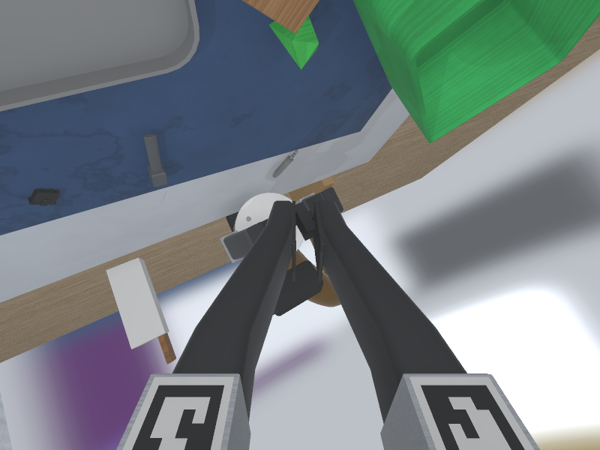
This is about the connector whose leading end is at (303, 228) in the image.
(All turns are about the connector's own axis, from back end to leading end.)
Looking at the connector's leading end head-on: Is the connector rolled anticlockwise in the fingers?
No

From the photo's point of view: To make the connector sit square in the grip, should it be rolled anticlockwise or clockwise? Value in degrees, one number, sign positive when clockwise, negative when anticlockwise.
26

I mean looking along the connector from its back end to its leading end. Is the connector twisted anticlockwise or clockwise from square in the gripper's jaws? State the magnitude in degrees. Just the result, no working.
26 deg anticlockwise

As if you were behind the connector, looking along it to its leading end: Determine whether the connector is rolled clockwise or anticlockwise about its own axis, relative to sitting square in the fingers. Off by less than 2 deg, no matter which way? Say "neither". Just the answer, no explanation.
Anticlockwise
